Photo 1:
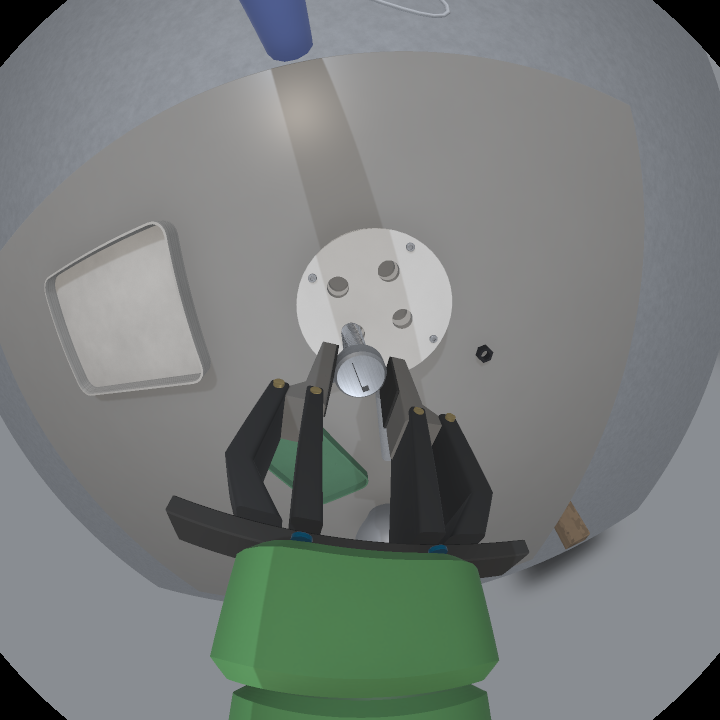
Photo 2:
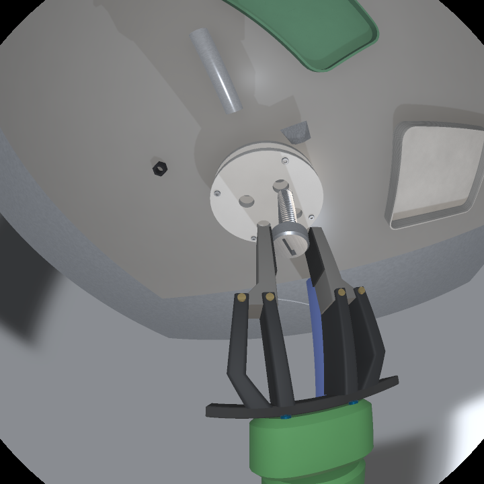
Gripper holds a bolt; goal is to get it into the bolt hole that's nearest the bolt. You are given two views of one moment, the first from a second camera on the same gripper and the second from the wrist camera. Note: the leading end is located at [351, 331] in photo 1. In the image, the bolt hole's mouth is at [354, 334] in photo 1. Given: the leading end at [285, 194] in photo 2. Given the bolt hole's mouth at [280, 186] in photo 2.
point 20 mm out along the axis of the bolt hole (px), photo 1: [355, 343]
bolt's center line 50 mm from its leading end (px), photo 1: [357, 361]
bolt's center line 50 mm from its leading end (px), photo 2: [288, 229]
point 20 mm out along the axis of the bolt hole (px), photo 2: [283, 197]
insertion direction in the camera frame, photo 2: [0.05, -0.74, 0.67]
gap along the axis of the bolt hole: 8.3 mm
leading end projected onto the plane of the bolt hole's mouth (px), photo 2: [284, 190]
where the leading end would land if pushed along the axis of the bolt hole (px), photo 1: [350, 328]
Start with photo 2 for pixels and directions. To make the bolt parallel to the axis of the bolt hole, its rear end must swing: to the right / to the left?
right
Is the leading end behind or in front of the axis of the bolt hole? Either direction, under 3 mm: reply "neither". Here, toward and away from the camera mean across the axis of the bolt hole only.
behind
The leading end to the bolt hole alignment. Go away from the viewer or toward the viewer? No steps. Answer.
toward
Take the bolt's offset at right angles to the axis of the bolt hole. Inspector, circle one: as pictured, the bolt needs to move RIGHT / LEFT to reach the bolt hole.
Left
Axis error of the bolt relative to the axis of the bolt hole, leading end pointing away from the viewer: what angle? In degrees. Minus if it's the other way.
1.1
